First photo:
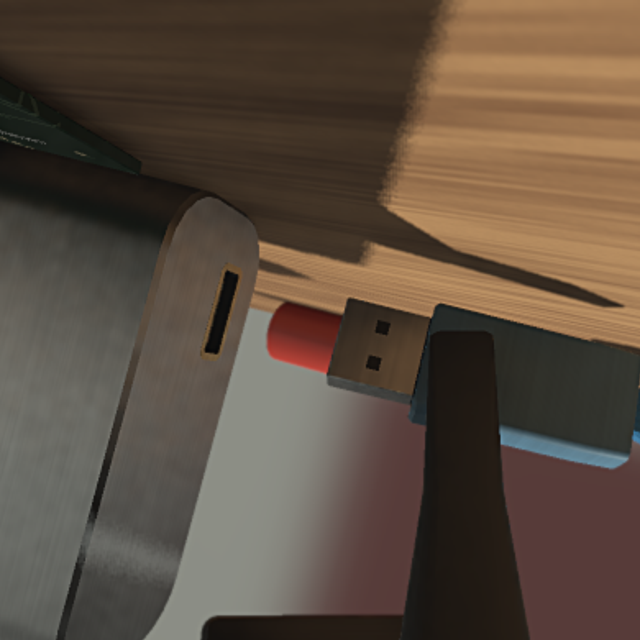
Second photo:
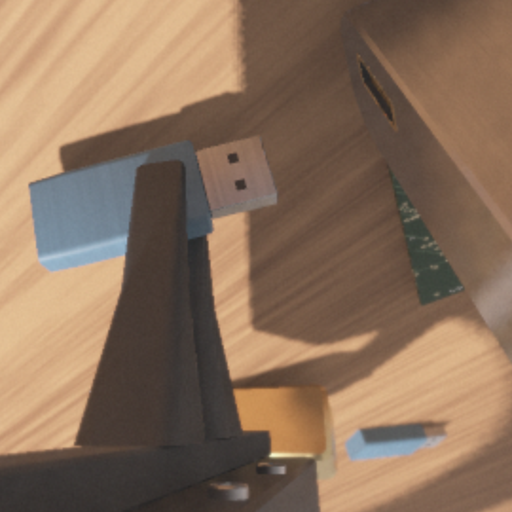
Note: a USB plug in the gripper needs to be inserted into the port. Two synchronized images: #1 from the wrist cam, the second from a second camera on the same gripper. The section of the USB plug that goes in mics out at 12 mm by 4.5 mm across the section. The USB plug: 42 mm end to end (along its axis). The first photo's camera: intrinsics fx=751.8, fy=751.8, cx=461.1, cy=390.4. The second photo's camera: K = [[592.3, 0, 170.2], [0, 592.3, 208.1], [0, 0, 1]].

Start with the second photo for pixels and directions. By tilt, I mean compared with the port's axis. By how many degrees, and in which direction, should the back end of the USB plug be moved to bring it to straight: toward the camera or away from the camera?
6.6°, away from the camera

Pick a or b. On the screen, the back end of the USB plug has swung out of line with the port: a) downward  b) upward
b

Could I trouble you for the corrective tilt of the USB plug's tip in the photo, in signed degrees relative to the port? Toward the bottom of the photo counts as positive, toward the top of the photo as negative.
-8.4°

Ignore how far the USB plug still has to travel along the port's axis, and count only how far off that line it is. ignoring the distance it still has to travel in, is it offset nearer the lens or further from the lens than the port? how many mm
further from the lens, 5.6 mm

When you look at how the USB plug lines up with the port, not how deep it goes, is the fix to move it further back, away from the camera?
No

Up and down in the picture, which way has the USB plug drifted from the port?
Down

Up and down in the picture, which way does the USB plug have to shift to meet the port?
Up
